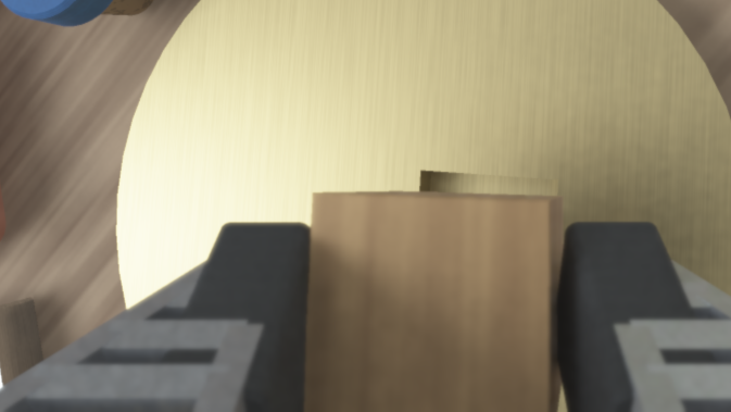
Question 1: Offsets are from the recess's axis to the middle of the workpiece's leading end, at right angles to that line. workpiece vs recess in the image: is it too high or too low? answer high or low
low
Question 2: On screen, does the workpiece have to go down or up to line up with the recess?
Up
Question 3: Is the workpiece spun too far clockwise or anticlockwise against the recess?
anticlockwise
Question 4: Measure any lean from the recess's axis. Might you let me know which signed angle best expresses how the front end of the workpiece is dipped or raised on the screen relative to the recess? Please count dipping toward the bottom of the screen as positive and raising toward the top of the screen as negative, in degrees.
+3°
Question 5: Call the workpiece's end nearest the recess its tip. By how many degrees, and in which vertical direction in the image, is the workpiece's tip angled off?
3° down
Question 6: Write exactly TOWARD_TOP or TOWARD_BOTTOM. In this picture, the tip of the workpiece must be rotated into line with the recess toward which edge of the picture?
TOWARD_TOP
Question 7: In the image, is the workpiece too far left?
No
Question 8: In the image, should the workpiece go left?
Yes
